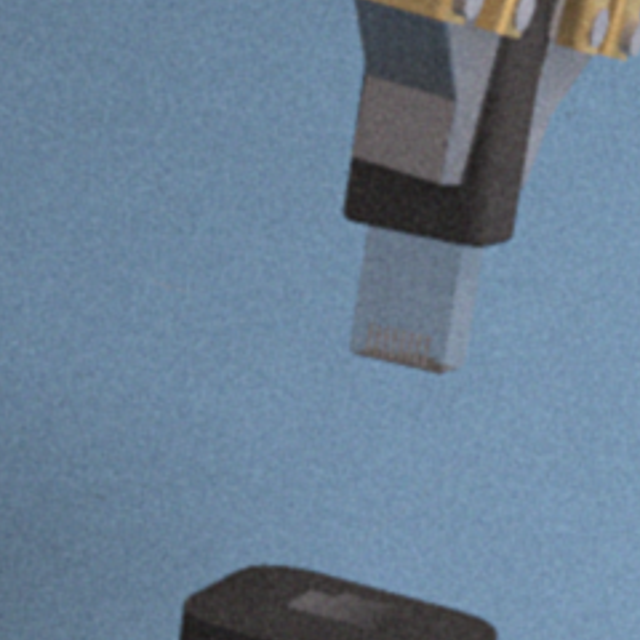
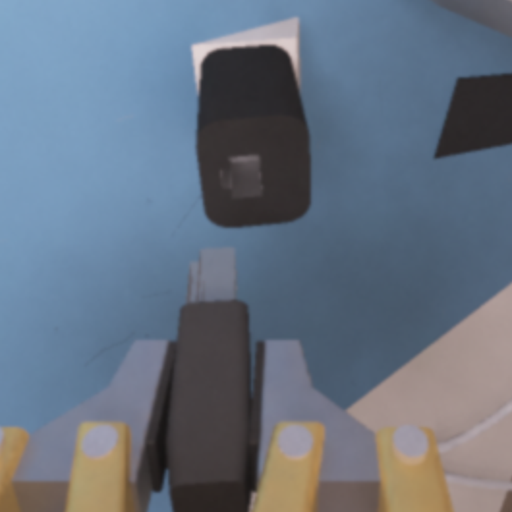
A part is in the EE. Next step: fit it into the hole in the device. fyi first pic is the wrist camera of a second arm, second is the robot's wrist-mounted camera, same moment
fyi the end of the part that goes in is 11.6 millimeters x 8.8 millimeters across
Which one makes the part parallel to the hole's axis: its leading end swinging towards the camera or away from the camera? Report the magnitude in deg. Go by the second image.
Away, 1°

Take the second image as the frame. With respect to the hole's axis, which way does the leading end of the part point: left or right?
Right

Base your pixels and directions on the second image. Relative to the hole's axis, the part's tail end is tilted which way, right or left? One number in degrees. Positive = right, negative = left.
-2

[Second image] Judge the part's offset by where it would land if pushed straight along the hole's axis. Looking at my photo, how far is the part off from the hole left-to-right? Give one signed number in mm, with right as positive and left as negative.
-6.3 mm

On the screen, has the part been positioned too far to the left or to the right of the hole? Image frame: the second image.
It has been positioned too far to the left.

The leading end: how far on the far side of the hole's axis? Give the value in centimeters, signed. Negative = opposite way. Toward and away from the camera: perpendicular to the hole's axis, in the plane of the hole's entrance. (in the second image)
0.02
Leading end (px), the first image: (406, 360)
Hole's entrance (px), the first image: (346, 611)
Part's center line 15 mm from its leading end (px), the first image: (426, 230)
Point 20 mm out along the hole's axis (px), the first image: (372, 443)
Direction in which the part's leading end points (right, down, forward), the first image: [-0.14, 0.96, 0.24]
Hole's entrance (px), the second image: (245, 177)
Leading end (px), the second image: (219, 268)
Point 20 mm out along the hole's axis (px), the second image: (249, 235)
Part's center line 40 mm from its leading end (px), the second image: (210, 483)
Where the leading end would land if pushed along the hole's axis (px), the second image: (219, 179)
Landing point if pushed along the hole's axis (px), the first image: (368, 598)

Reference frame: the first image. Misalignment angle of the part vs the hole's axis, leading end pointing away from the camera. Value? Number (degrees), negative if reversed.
-2
